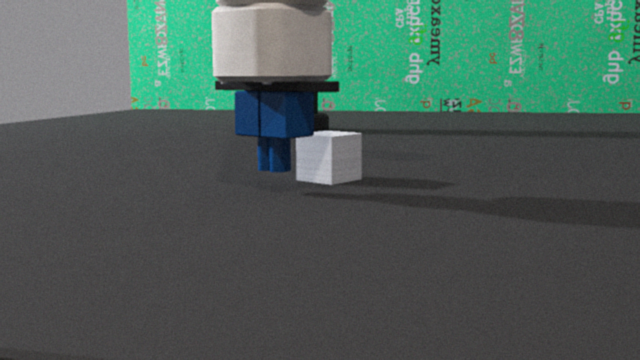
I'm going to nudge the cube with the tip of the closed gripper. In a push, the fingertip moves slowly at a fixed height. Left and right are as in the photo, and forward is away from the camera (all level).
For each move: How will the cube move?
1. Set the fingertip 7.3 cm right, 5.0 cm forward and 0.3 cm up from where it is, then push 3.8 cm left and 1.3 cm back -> It slides, and turns clockwise by about 50° (seen from above).
